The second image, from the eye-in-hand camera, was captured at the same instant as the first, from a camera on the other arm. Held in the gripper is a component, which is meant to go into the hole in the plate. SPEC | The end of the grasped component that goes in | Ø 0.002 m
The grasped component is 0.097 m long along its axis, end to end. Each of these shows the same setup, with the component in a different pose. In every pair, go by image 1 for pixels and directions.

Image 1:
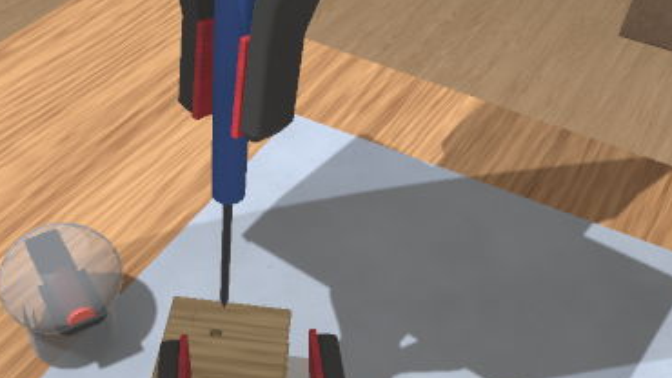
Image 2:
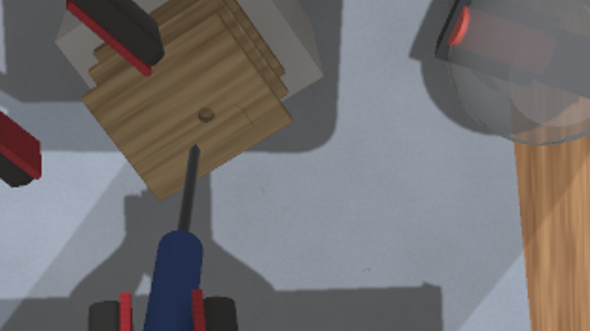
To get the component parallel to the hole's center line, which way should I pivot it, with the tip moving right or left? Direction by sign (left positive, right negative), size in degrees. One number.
-2
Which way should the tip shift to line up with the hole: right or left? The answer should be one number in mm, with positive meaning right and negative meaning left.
-2.1
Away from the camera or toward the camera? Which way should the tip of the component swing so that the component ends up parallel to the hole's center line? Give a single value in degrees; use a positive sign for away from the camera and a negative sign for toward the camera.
-2
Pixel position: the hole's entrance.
x=215, y=332

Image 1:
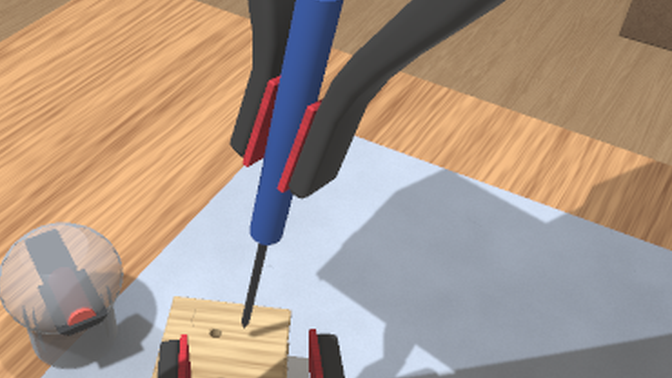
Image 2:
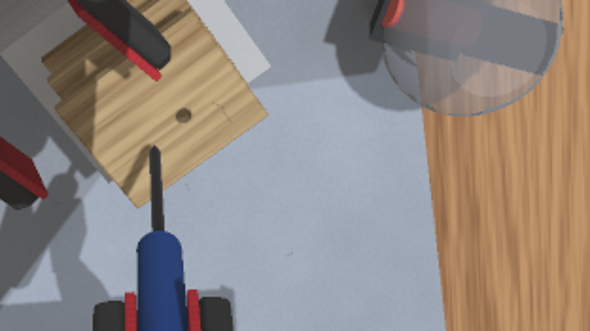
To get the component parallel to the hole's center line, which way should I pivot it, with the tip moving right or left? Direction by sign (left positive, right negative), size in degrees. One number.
-7
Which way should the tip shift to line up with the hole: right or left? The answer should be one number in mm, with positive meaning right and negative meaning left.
-6.8
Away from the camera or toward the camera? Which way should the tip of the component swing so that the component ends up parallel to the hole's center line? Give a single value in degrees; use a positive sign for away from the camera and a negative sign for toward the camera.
-7
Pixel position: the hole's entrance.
x=215, y=332

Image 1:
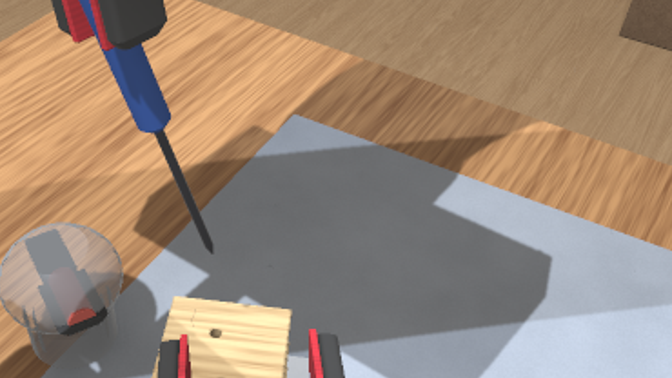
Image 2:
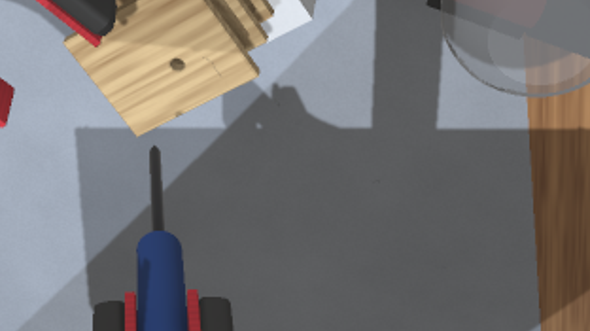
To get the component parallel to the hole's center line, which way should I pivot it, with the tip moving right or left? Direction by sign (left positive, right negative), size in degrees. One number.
16
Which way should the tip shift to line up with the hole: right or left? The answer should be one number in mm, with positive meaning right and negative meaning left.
0.0
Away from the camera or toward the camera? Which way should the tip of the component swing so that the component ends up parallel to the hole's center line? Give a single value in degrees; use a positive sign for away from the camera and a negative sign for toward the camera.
2
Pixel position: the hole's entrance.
x=215, y=332

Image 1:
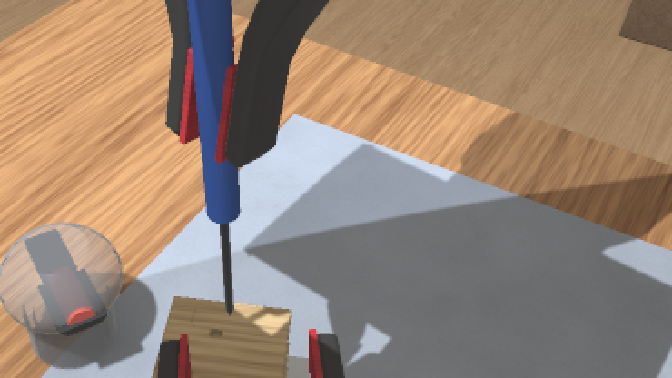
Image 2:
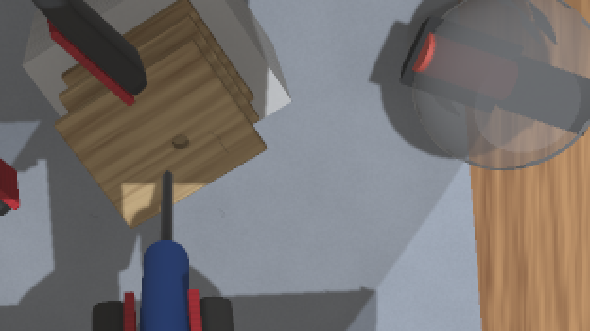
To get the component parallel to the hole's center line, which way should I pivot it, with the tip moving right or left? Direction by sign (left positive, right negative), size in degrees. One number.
2
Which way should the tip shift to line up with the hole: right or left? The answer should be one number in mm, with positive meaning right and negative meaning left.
-3.6
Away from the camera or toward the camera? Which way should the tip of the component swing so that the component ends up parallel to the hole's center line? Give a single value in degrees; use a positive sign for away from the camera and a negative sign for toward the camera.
-5
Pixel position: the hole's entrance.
x=215, y=332

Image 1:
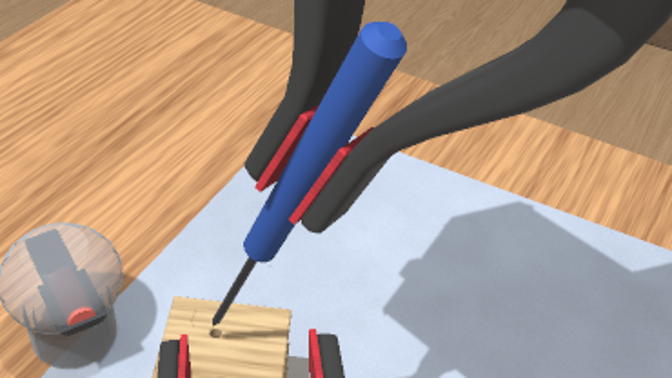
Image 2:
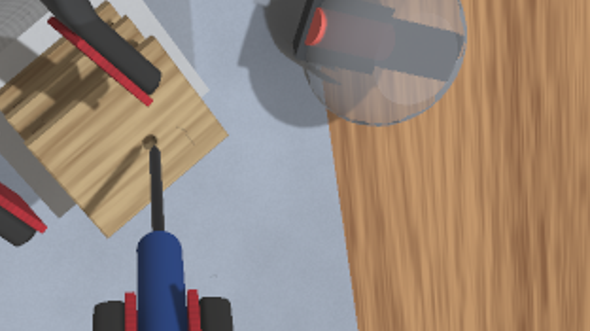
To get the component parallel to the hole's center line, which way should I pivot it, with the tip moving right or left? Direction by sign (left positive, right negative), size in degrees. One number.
-15
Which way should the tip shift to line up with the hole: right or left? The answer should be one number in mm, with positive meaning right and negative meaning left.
0.5
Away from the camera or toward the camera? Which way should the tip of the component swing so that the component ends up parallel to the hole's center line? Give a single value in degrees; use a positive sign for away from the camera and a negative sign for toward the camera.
-14
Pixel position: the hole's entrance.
x=215, y=332

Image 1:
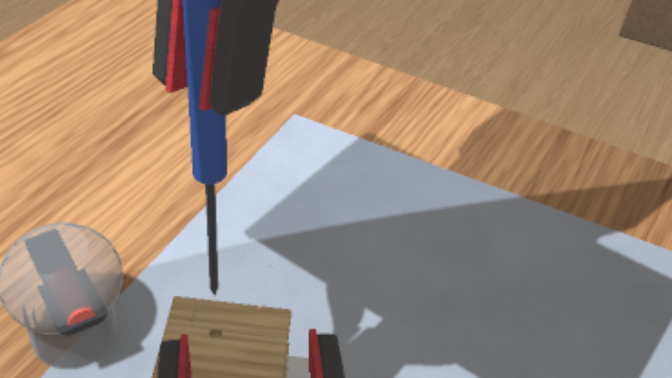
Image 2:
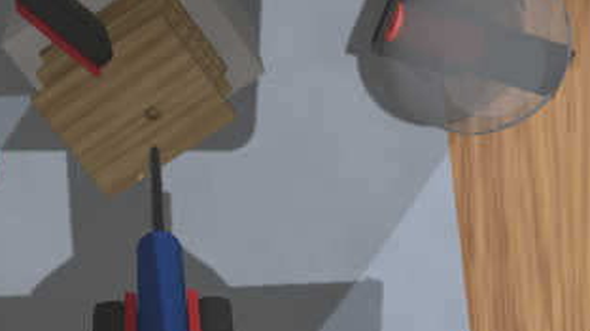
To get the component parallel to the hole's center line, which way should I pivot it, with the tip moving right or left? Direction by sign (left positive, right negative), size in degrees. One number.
0
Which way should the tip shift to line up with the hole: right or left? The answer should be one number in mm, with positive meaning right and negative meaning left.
0.0
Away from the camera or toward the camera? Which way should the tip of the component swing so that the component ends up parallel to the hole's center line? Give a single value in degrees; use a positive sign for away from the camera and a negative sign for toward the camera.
0
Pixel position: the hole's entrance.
x=215, y=332
